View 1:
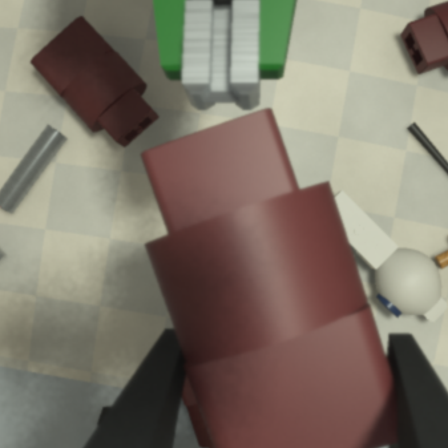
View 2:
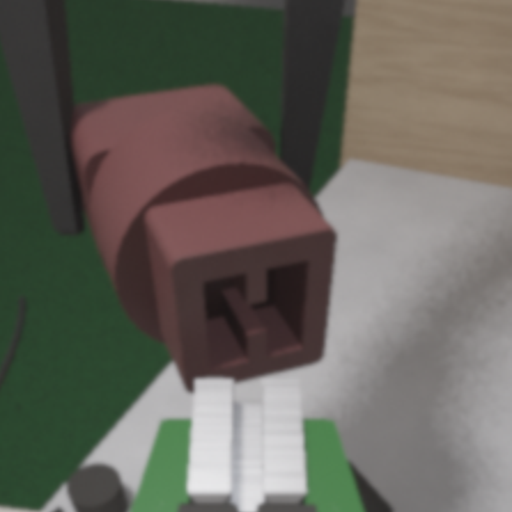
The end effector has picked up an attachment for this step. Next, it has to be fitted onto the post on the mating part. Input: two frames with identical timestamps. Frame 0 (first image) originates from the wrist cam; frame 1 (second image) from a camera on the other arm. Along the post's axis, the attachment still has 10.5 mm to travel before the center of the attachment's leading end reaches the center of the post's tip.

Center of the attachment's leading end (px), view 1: x=210, y=136
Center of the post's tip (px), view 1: x=222, y=102
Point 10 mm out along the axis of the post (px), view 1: x=221, y=144
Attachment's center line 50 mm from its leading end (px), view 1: x=285, y=357
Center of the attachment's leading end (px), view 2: x=256, y=318
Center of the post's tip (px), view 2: x=247, y=402
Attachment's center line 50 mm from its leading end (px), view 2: x=179, y=193
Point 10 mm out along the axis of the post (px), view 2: x=247, y=358
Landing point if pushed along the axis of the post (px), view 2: x=257, y=365
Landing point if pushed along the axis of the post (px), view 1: x=211, y=89
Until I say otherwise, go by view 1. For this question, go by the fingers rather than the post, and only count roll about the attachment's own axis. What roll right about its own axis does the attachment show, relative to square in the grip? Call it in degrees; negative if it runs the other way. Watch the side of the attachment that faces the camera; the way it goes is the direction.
+2
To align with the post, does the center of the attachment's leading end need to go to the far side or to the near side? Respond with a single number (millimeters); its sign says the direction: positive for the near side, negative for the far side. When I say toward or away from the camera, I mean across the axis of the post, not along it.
-9
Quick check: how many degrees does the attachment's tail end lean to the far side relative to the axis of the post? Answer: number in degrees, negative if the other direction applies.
+7
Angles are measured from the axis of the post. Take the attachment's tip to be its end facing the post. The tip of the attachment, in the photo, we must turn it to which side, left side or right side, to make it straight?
right
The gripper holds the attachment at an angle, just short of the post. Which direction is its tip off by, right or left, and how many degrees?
Left, 20 degrees
